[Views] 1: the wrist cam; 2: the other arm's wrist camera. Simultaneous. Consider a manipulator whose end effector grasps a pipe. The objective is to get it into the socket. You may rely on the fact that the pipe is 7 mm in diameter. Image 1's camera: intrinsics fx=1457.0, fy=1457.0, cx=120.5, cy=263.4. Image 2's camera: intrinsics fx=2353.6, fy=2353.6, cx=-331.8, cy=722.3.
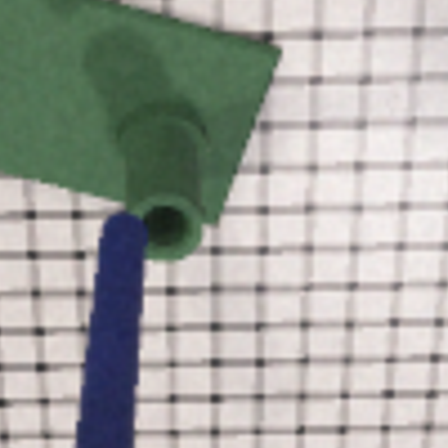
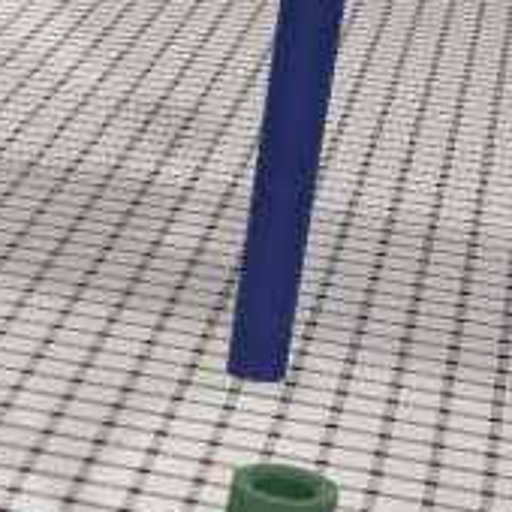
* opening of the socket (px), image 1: (164, 229)
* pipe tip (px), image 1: (123, 232)
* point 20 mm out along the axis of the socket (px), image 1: (167, 299)
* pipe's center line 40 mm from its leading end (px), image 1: (109, 392)
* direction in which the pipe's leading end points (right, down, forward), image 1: [0.05, -0.51, 0.86]
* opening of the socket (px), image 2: (285, 484)
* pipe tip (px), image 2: (255, 372)
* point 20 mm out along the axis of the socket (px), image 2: (319, 321)
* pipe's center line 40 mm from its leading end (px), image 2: (308, 26)
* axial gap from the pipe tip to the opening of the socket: 10.8 mm
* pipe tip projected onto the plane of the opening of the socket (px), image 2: (239, 457)
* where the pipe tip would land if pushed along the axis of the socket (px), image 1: (124, 197)
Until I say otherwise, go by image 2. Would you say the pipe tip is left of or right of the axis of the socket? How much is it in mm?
left, 5.9 mm
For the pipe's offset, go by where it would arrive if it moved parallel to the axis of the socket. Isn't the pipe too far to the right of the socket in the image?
No
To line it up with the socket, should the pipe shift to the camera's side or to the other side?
the camera's side
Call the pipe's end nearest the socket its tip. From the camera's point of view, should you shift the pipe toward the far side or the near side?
The near side
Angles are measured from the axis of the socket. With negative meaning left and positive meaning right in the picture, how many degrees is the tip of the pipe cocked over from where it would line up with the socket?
2°
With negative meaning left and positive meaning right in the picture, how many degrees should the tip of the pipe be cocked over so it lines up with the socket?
-2°
